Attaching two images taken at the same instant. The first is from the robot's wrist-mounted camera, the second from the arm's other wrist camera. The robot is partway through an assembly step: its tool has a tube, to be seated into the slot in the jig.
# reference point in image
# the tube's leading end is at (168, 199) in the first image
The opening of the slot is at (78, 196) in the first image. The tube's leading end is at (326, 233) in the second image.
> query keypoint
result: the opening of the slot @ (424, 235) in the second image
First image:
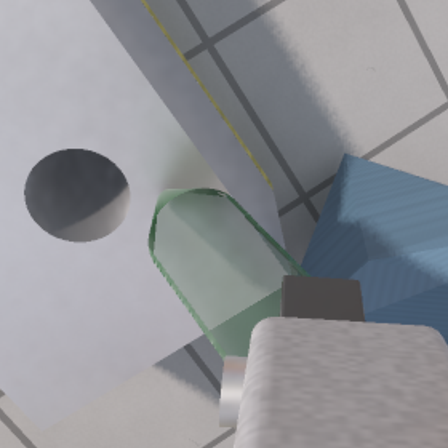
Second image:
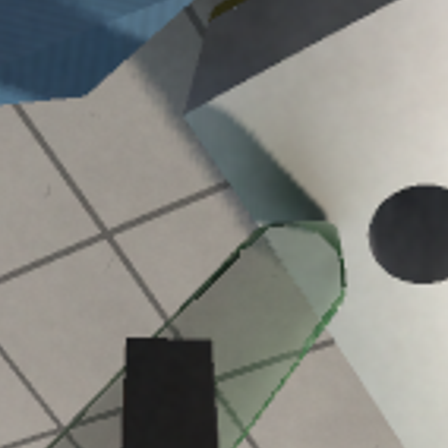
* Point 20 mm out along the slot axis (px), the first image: (63, 246)
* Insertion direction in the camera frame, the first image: [-0.19, -0.39, 0.90]
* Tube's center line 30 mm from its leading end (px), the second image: (249, 325)
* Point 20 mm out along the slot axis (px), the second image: (434, 304)
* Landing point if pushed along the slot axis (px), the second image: (326, 228)
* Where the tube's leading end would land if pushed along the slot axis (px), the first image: (168, 196)

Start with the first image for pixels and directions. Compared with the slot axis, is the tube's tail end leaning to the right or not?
Yes

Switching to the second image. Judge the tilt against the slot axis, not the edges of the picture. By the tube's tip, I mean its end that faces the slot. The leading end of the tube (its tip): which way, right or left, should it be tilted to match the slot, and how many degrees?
Left, 19°

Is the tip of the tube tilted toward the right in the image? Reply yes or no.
yes
